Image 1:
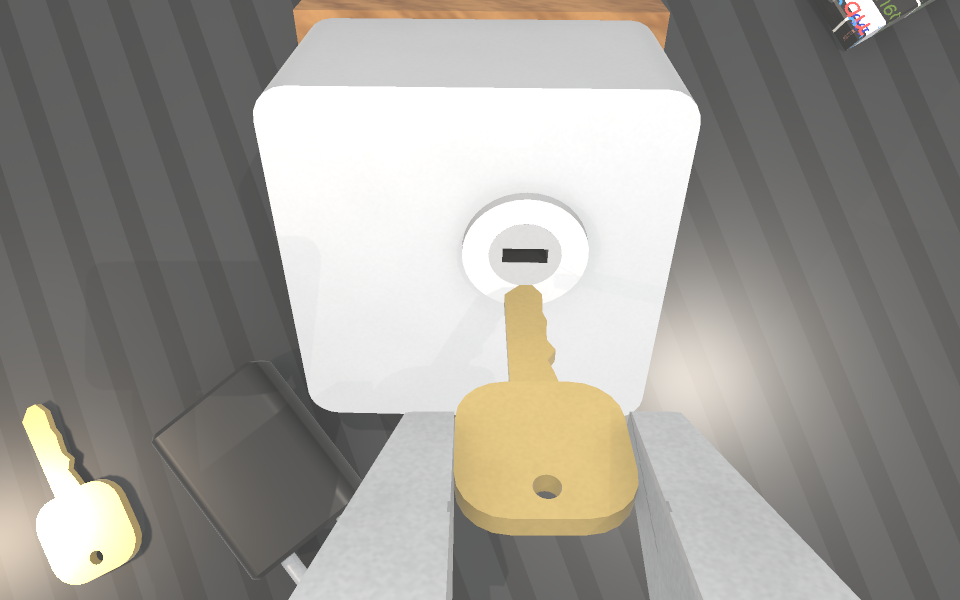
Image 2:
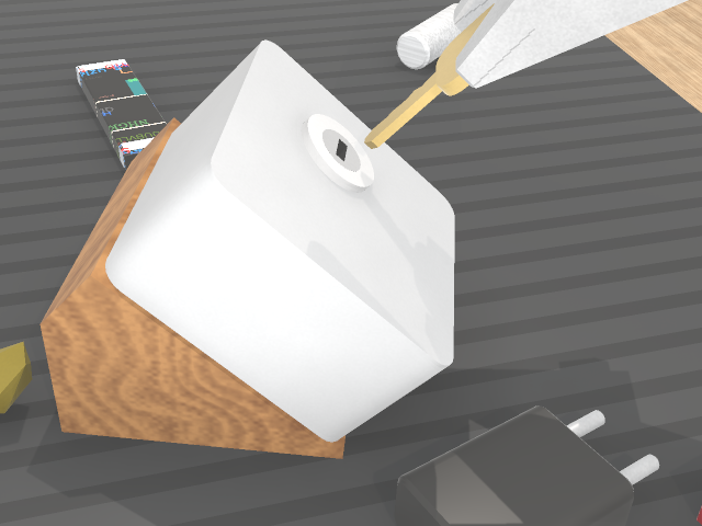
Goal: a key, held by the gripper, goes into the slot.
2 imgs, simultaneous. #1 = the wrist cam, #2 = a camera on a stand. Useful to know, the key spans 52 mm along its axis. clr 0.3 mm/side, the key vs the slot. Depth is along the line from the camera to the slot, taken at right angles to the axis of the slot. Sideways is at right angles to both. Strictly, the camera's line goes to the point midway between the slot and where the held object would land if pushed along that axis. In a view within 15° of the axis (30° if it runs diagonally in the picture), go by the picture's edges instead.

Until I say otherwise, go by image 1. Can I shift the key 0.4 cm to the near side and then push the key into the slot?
Yes. It's already straight, so go ahead.
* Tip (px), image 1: (525, 290)
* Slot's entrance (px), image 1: (525, 255)
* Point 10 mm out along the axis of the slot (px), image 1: (526, 285)
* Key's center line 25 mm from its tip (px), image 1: (534, 381)
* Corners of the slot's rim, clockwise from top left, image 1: (502, 248), (548, 249), (547, 262), (502, 262)
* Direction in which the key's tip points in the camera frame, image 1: [0.00, -0.61, 0.79]
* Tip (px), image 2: (367, 143)
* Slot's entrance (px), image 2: (341, 150)
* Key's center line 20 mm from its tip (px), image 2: (421, 96)
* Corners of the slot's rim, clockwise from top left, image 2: (339, 138), (347, 145), (344, 162), (335, 154)
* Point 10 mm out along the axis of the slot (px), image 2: (367, 127)
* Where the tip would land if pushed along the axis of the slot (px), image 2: (351, 158)
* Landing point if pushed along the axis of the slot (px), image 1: (524, 270)
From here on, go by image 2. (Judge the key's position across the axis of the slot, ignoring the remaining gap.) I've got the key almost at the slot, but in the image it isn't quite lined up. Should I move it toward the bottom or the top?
top
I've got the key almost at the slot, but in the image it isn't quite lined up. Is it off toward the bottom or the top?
bottom
